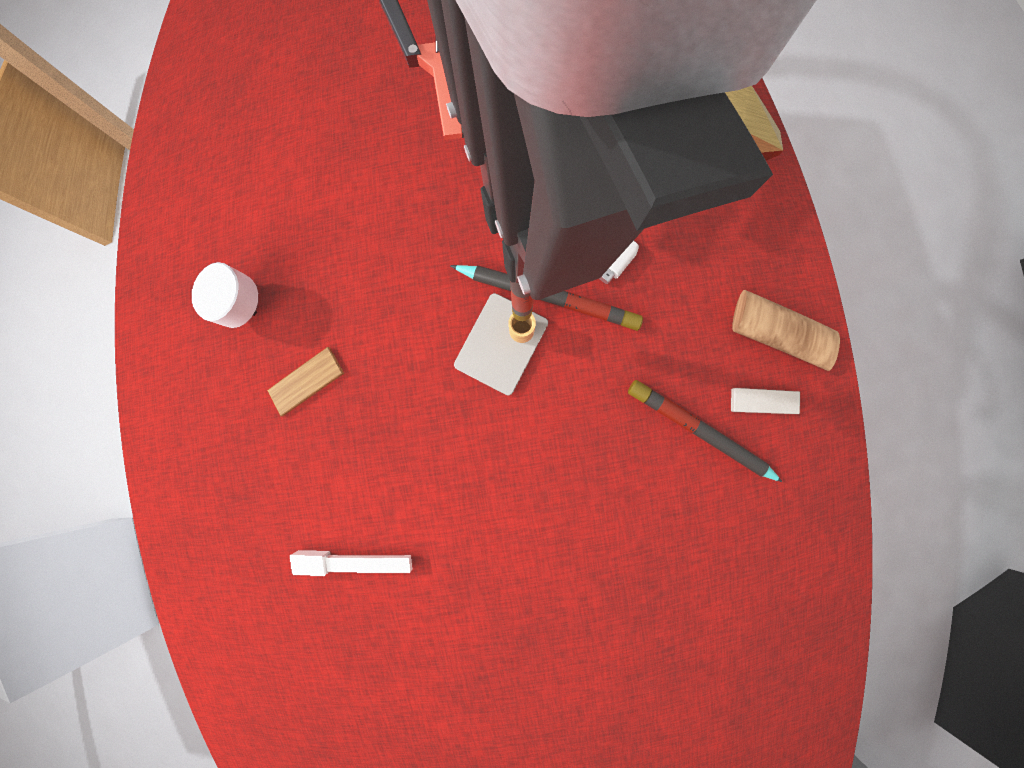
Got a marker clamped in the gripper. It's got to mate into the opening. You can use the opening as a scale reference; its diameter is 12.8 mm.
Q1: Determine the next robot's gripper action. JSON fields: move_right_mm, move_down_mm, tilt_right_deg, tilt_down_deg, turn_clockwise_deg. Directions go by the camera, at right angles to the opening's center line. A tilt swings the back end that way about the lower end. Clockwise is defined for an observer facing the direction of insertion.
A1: {"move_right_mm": 0.0, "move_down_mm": 0.4, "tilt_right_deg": 0, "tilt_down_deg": 0, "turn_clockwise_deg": 0}
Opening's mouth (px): (521, 323)
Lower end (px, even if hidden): (522, 311)
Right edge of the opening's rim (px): (532, 323)
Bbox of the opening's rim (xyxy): [511, 313, 532, 333]
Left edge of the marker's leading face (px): (514, 311)
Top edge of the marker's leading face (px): (522, 303)
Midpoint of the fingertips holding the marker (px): (522, 241)
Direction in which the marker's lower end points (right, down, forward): [0.01, 0.07, 1.00]
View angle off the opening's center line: 11.2 deg

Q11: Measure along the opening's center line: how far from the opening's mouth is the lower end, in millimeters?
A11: Unclear from nearly end-on: roughly 16 to 47 mm. A side view would settle it.
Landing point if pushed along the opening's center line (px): (521, 322)
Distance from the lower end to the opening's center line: 0.4 mm
